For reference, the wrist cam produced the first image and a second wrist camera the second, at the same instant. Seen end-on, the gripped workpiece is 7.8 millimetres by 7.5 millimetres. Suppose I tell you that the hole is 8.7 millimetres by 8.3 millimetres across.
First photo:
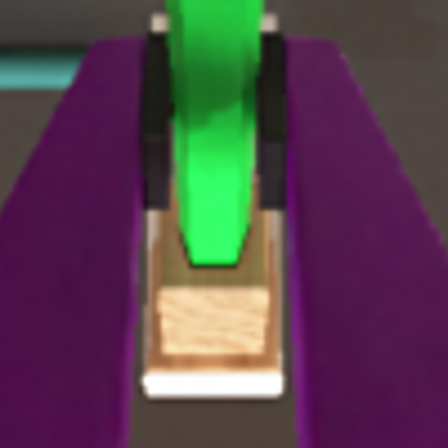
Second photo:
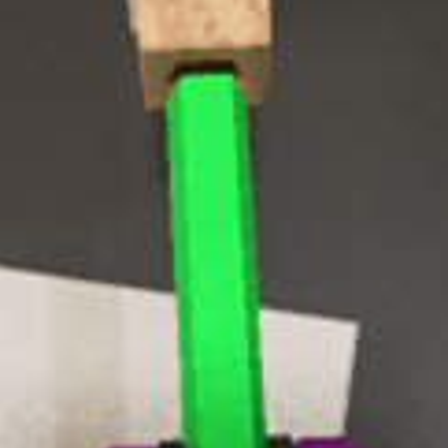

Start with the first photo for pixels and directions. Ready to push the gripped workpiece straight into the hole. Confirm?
Yes. It's lined up and straight, so slide it straight in.
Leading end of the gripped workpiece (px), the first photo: (213, 233)
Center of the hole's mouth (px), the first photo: (213, 236)
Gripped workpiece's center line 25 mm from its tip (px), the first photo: (214, 155)
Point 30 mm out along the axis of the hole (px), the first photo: (214, 141)
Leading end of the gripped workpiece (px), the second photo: (205, 90)
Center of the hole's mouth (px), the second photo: (205, 78)
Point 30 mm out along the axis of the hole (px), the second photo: (221, 374)
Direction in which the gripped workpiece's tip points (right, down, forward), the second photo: [-0.05, -0.97, 0.25]
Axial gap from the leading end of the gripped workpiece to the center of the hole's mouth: 1 mm
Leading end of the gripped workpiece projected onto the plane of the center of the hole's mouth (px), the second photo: (205, 78)
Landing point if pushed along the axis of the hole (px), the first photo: (213, 237)
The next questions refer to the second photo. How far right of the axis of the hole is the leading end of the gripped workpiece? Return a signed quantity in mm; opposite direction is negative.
0
